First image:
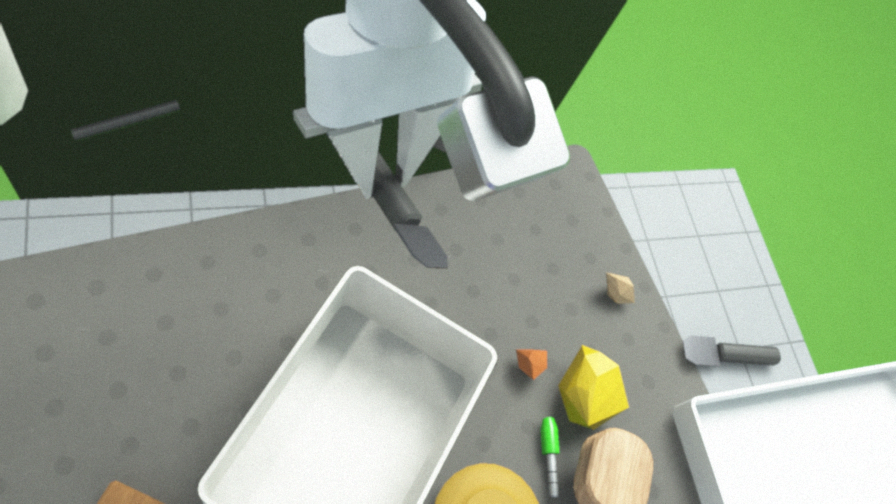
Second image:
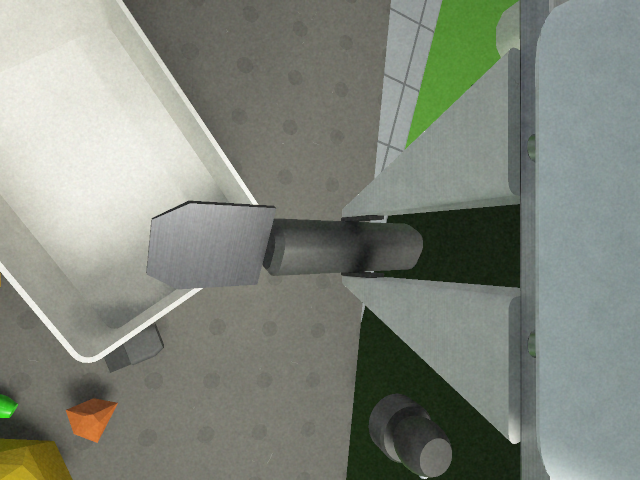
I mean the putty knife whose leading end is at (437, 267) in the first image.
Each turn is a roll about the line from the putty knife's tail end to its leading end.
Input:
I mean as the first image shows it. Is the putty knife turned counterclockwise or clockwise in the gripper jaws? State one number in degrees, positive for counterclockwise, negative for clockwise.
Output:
-30

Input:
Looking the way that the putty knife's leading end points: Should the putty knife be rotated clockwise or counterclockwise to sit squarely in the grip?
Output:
clockwise

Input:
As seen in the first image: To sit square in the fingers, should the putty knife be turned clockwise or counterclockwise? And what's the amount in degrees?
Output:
counterclockwise, 30°

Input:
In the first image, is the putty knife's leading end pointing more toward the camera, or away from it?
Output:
toward

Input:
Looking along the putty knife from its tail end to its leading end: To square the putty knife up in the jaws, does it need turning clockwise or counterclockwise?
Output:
clockwise
